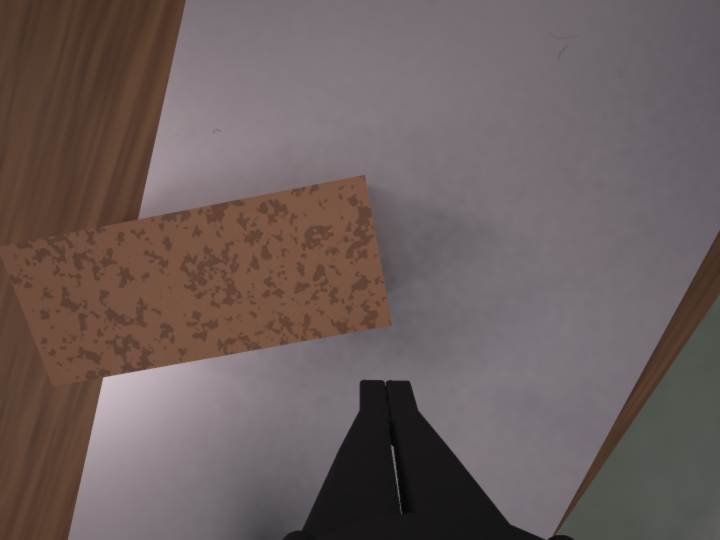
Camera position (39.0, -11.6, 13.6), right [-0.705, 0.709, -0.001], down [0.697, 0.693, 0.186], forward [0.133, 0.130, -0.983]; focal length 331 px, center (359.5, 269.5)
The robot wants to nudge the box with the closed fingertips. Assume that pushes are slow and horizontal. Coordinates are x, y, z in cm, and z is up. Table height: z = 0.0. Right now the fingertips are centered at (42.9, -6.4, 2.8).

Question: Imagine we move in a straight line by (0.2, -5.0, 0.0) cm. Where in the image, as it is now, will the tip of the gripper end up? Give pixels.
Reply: (275, 298)

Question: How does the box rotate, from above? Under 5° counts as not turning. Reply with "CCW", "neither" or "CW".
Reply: CCW

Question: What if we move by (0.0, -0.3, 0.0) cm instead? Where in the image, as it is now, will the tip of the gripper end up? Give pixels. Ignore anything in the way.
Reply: (378, 384)
